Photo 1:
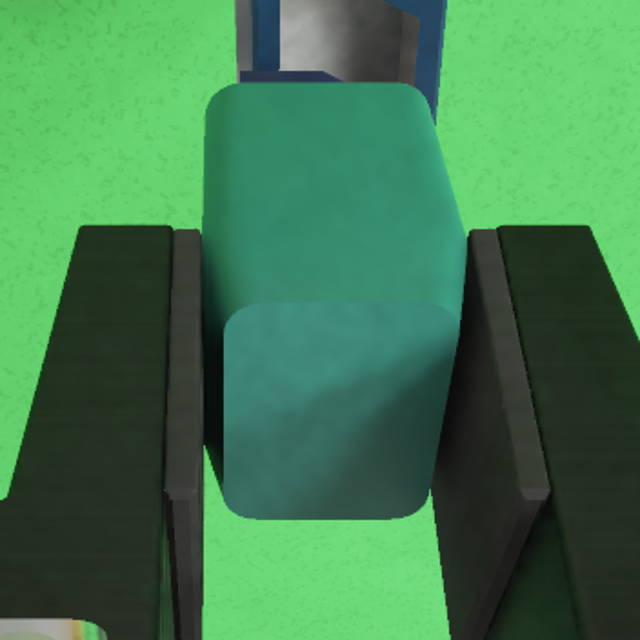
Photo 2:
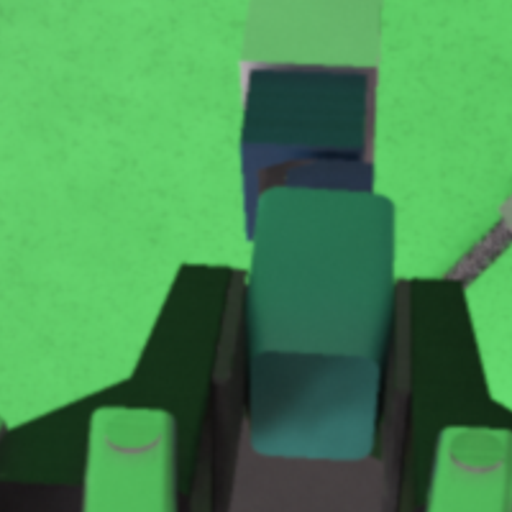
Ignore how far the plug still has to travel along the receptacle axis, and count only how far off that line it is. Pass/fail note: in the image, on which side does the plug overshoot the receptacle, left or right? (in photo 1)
Left
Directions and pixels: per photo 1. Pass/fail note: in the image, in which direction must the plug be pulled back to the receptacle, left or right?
Right
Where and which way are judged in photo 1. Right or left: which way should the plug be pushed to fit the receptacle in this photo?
It should be pushed to the right.
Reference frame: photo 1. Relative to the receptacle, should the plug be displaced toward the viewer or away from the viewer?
Toward the viewer
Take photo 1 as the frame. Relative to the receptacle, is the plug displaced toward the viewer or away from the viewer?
Away from the viewer
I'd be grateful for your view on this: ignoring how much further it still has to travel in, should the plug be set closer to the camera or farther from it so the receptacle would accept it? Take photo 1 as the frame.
closer
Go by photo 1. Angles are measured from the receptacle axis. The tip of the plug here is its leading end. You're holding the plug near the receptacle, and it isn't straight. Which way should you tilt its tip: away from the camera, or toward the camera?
away
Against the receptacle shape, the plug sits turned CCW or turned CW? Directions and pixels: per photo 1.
CW
